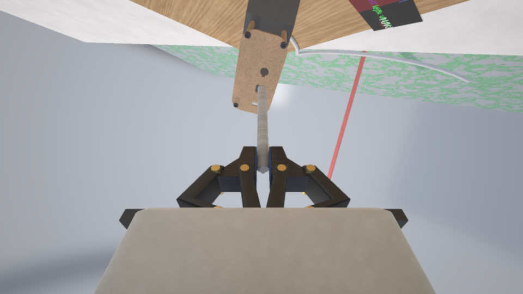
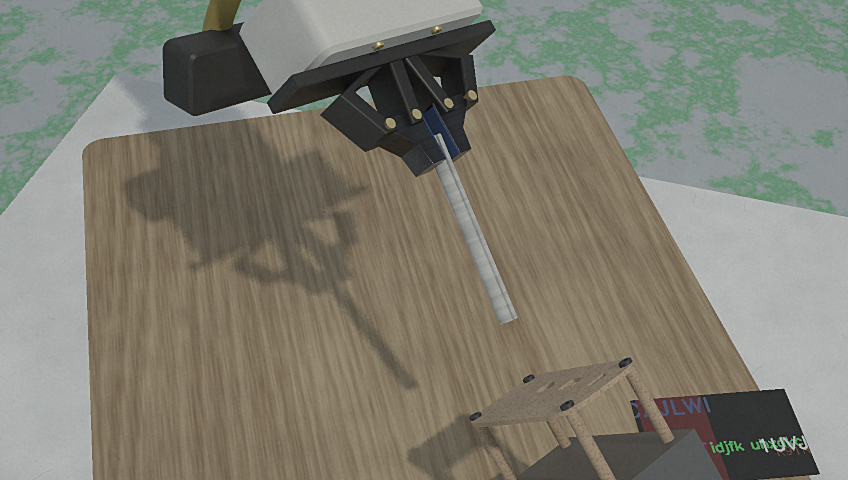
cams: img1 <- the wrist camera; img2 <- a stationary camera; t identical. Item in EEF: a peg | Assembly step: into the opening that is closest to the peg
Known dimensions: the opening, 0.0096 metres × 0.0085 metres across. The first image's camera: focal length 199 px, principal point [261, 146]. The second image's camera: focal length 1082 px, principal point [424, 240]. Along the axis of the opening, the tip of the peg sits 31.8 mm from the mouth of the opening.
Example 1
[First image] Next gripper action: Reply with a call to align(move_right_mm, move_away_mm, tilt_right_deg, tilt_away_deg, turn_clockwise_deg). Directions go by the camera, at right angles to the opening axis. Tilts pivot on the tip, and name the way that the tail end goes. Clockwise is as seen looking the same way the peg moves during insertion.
align(-0.4, 0.6, -6, -3, 13)
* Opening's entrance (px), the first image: [264, 71]
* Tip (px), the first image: [262, 88]
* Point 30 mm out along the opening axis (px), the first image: [261, 87]
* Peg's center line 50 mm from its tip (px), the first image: [262, 129]
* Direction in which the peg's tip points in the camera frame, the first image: [-0.01, -0.76, 0.65]
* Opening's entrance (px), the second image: [545, 387]
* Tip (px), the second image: [508, 321]
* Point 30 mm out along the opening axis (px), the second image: [510, 325]
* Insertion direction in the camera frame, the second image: [0.49, 0.87, 0.04]
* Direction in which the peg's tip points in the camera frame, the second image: [0.39, 0.92, 0.03]
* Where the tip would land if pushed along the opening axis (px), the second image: [545, 386]
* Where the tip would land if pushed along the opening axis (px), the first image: [264, 71]
